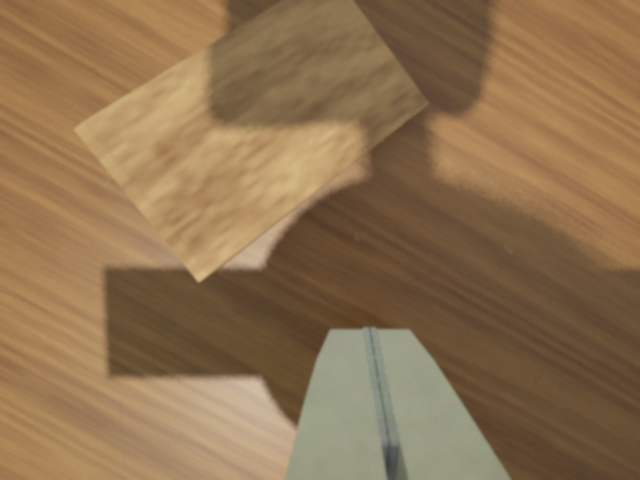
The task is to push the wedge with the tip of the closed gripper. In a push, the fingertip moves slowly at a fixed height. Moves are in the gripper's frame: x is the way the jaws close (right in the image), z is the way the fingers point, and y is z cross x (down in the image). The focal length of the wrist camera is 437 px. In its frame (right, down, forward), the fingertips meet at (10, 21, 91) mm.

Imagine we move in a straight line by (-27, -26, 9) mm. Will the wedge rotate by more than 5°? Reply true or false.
true

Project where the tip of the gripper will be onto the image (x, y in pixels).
(236, 210)

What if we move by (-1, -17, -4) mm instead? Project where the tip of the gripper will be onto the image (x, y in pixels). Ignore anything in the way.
(370, 280)

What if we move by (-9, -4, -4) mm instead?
(325, 338)
